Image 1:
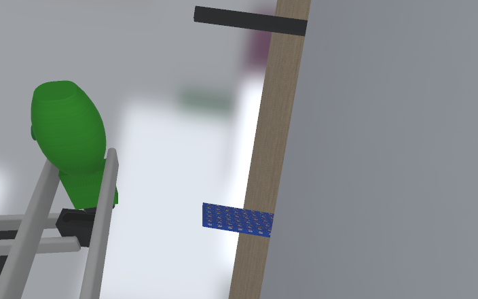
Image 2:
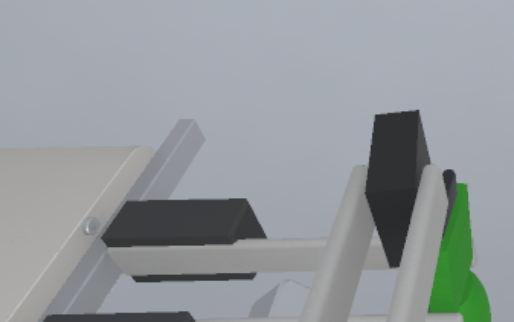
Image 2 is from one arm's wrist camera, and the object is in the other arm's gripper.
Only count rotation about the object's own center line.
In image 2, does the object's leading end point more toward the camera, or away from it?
toward

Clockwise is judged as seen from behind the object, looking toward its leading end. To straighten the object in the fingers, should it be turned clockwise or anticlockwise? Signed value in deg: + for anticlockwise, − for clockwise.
-6

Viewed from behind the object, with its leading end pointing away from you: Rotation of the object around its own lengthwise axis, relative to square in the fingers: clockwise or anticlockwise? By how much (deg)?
6° anticlockwise

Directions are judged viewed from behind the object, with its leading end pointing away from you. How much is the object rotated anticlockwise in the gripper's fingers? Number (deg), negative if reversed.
6

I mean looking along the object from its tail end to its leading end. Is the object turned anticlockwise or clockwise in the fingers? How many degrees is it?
6° anticlockwise
